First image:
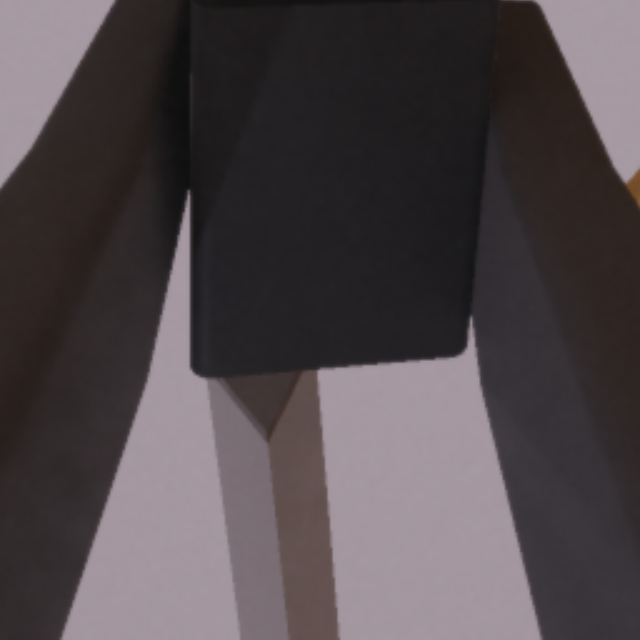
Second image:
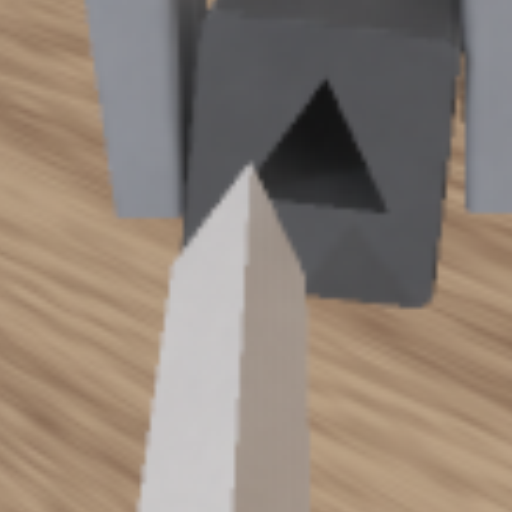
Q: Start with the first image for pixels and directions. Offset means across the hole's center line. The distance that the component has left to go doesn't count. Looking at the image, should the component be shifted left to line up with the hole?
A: No

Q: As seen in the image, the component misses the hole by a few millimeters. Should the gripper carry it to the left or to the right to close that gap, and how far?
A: To the right, 5 mm

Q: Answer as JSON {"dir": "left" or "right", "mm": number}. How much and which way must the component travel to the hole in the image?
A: {"dir": "right", "mm": 5}

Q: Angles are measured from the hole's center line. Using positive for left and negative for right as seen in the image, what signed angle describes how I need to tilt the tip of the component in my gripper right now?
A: -6°

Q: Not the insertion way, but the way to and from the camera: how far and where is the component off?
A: 1 mm too far from the camera

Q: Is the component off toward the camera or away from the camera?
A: away from the camera

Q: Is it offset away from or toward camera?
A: Away

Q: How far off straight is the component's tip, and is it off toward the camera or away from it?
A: 3°, toward the camera

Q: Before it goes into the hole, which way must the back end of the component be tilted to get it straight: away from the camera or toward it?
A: The back end must be tilted 3° toward the camera.

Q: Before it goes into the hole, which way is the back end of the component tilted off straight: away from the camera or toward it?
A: The back end is tilted 3° away from the camera.
